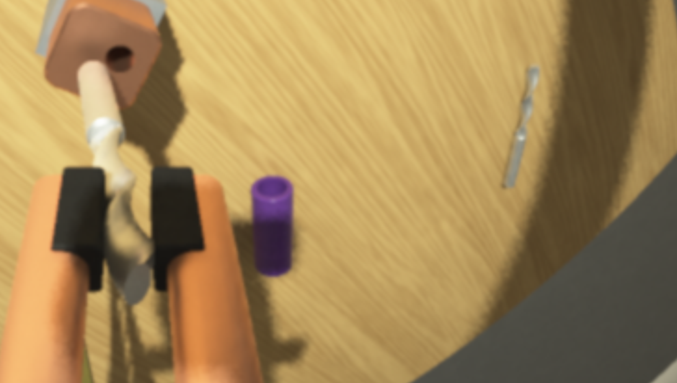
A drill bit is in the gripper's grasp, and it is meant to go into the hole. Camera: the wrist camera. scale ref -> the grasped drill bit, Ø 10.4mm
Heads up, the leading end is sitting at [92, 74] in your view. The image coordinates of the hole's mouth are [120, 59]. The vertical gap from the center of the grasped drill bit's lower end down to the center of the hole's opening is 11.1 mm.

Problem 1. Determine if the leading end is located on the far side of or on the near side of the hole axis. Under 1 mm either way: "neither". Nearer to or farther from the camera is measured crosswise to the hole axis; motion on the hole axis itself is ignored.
neither

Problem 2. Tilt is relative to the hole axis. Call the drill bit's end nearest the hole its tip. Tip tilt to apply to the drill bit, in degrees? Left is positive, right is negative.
-4°

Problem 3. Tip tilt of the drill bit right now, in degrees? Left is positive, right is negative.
+4°

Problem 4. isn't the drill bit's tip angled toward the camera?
no

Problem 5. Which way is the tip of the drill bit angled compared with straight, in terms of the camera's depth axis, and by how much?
Away from the camera, 3°

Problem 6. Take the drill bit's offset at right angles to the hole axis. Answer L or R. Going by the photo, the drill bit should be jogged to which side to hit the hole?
R

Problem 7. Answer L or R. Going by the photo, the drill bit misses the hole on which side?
L

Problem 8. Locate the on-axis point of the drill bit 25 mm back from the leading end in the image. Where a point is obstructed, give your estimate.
[99, 103]

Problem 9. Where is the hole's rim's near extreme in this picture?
[119, 45]

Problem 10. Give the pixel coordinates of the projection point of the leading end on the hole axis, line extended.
[121, 71]

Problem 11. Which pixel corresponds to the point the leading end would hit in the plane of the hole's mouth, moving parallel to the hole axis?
[92, 61]

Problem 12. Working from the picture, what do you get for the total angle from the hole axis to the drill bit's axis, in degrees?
5
